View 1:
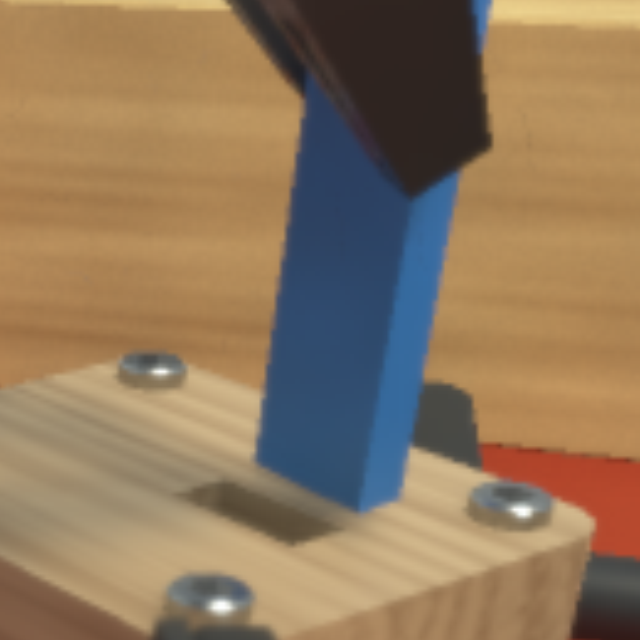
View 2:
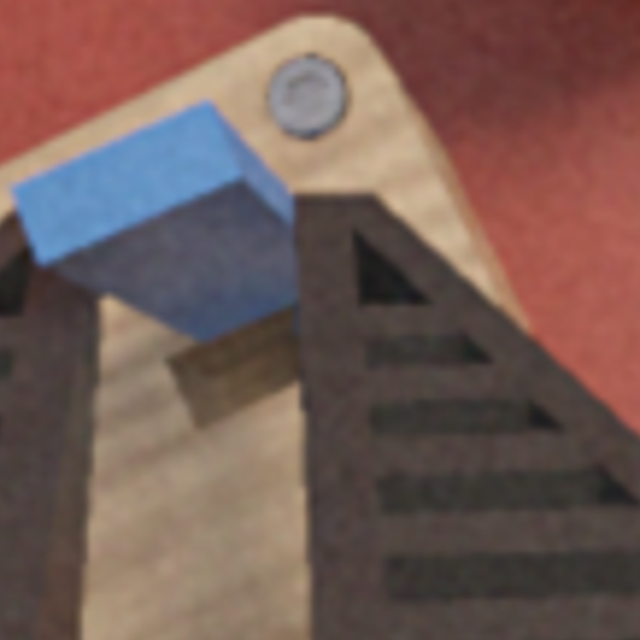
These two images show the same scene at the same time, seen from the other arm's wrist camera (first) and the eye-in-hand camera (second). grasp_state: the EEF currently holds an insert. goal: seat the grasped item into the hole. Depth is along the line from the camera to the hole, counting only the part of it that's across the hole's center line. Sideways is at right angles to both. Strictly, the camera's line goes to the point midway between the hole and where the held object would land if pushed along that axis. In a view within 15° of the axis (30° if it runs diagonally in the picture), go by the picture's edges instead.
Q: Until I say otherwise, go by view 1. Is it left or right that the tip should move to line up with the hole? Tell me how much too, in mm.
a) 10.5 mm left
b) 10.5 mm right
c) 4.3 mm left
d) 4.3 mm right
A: c
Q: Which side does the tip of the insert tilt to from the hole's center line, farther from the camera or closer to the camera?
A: Farther
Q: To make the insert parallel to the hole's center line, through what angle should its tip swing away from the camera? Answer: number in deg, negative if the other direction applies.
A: -4
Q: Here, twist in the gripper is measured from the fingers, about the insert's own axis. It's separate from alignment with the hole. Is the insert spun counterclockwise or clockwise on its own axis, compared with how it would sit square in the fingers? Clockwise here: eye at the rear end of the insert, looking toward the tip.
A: Counterclockwise
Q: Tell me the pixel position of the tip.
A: [325, 481]
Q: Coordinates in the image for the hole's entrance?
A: [257, 511]
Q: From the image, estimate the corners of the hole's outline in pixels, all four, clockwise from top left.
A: [171, 494], [224, 479], [346, 529], [291, 546]
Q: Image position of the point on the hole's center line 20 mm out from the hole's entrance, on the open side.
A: [298, 240]
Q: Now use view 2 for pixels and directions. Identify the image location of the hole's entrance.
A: [259, 356]
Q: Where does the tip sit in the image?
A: [260, 283]
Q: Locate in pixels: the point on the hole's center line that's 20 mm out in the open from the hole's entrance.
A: [198, 323]
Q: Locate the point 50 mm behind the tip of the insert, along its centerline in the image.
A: [134, 188]
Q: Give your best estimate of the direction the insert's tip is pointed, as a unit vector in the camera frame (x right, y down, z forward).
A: [0.13, 0.17, 0.98]
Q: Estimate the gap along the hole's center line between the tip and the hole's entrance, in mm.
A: 2.3 mm
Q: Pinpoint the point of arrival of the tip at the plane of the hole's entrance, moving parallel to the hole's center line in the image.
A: [266, 288]
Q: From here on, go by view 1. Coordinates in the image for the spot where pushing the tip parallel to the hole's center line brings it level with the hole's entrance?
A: [320, 510]
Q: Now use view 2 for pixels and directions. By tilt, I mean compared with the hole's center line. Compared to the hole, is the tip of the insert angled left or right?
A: Left.
